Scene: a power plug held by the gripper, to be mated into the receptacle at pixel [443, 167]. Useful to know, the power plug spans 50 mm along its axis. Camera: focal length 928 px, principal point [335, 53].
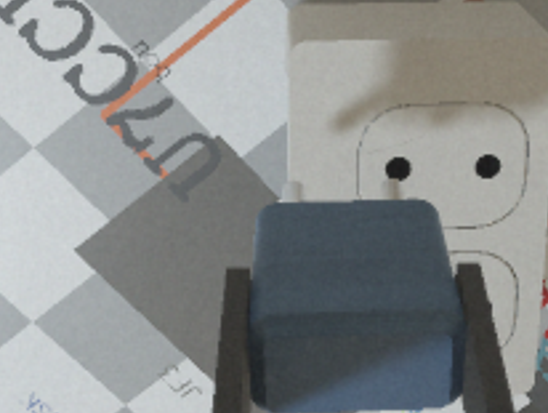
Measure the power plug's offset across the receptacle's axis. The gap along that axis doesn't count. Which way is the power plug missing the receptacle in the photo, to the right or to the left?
It's missing it to the left.

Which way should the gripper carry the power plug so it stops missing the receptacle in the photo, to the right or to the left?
It should carry it to the right.

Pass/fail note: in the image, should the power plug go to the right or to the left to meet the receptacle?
To the right

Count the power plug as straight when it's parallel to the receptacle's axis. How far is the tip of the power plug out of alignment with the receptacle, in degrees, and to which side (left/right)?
4 degrees, right

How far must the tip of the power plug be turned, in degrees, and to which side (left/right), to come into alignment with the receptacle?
4 degrees, left

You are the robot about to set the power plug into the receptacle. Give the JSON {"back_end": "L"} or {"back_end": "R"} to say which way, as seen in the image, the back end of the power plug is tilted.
{"back_end": "L"}

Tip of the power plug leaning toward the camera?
Yes

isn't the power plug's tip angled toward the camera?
yes

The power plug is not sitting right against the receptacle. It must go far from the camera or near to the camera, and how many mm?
Far from the camera, by 8.8 mm.

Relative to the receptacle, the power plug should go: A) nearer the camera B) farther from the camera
B

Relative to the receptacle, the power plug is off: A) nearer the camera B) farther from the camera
A
